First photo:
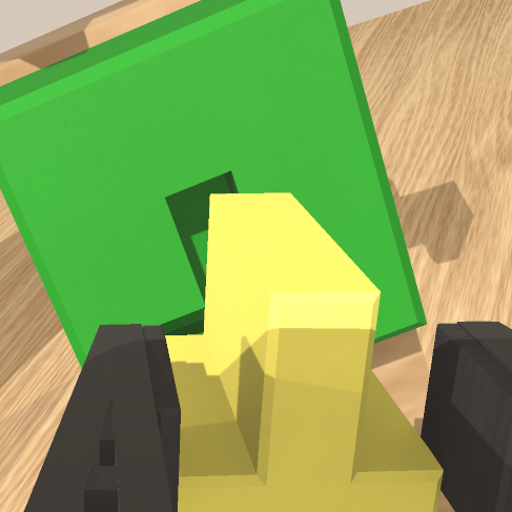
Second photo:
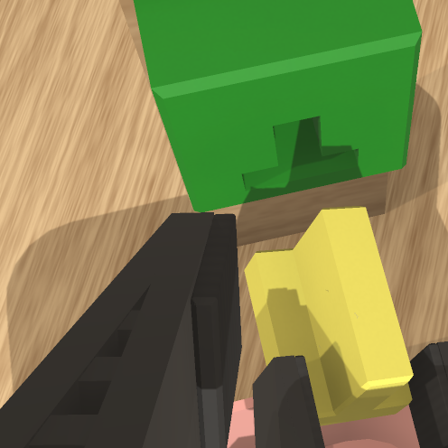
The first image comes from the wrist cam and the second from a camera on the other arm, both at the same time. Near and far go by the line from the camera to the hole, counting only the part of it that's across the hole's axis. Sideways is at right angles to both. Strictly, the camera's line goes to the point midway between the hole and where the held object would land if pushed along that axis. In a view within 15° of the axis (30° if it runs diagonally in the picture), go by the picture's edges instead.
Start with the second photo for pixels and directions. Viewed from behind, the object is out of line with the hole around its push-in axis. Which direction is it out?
Clockwise
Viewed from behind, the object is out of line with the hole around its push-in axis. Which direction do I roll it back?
Counterclockwise
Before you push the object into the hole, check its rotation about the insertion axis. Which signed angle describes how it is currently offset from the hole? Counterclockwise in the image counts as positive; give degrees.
-22°
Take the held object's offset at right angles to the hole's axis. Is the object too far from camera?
No
